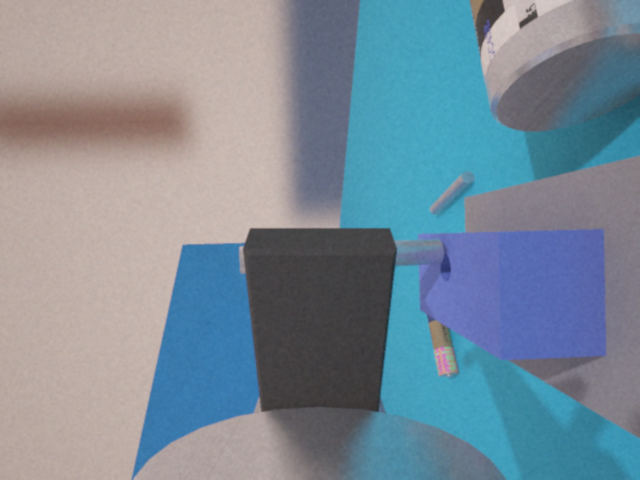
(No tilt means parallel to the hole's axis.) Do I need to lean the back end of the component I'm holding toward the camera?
No.

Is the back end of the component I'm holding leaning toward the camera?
Yes.

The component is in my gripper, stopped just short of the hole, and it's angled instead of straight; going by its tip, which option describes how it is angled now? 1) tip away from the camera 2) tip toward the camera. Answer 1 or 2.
1

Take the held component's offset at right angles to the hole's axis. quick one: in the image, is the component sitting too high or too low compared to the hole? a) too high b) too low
a
